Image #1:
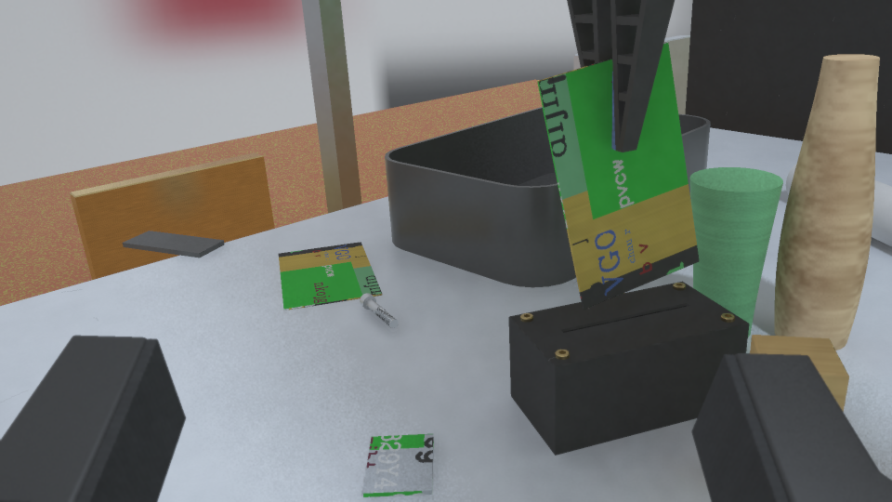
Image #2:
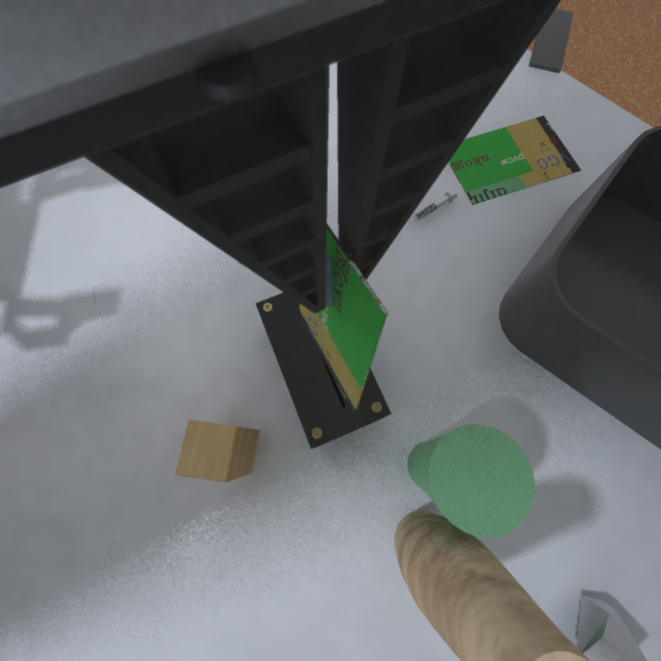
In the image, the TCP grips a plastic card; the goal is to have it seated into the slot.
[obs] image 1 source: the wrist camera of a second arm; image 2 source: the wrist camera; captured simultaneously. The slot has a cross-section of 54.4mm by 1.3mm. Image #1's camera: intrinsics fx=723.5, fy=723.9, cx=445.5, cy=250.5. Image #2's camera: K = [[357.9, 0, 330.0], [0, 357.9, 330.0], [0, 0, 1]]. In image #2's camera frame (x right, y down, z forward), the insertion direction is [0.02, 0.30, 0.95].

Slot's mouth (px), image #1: (627, 317)
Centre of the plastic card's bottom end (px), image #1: (642, 284)
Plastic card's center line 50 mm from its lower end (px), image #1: (621, 160)
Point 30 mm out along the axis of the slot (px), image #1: (629, 245)
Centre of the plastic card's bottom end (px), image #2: (326, 362)
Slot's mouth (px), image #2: (323, 357)
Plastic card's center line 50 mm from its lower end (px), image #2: (328, 306)
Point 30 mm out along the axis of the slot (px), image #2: (320, 341)
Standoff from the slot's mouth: 13 mm
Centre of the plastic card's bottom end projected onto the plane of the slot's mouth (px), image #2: (327, 368)
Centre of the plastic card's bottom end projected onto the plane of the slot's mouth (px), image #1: (641, 314)

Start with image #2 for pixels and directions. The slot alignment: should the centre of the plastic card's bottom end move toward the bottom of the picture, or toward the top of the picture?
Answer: Up

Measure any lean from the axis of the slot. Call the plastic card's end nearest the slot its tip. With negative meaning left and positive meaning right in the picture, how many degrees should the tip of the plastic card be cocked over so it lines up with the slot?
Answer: 2°

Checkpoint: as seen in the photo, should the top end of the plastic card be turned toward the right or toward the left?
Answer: left

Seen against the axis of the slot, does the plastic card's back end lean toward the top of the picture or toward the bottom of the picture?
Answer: Up

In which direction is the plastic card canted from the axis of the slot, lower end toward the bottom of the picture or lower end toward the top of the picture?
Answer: Down

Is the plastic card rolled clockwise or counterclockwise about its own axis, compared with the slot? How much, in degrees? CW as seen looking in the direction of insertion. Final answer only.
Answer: Counterclockwise, 5 degrees

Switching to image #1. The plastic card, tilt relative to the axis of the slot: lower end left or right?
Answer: Right

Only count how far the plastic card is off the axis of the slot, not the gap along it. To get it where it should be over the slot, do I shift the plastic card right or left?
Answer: left

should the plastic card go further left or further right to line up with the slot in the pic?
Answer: further left
